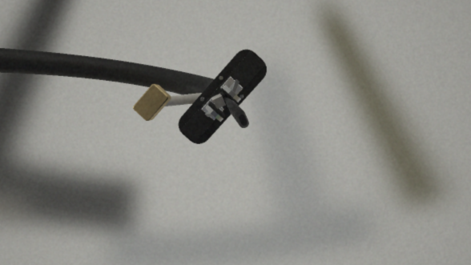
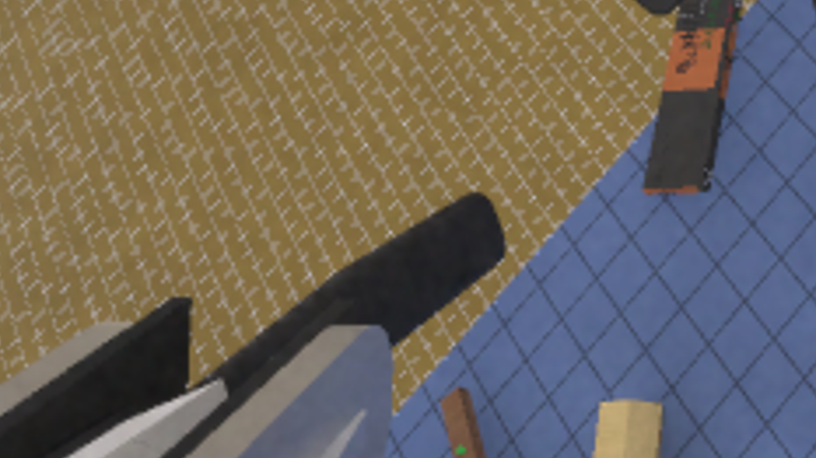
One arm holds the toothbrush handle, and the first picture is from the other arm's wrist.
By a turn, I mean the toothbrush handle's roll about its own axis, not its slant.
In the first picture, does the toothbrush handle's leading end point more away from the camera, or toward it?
Toward

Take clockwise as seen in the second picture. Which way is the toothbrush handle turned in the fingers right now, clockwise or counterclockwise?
Counterclockwise

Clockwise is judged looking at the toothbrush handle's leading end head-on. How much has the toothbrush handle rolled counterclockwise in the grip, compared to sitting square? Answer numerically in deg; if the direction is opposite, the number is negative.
-24

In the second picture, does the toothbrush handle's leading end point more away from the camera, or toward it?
Away

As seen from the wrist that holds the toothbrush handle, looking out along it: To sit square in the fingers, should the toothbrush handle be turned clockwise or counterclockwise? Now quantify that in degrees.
Clockwise, 24°
